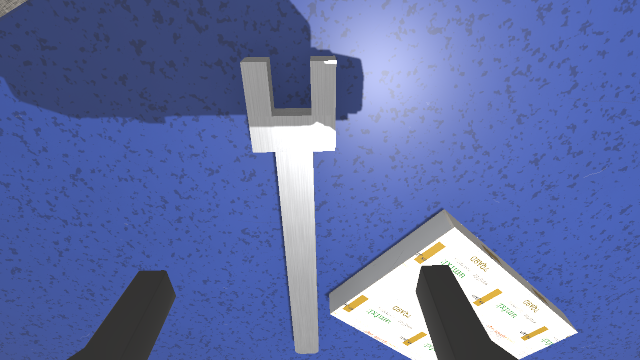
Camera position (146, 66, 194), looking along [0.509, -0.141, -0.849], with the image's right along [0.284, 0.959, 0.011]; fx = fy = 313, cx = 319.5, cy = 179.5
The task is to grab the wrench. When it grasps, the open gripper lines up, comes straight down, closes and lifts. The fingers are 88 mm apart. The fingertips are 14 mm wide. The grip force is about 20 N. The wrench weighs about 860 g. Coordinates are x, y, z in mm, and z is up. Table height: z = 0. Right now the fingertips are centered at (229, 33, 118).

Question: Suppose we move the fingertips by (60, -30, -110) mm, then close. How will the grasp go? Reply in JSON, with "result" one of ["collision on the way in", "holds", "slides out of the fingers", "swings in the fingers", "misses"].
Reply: {"result": "holds"}
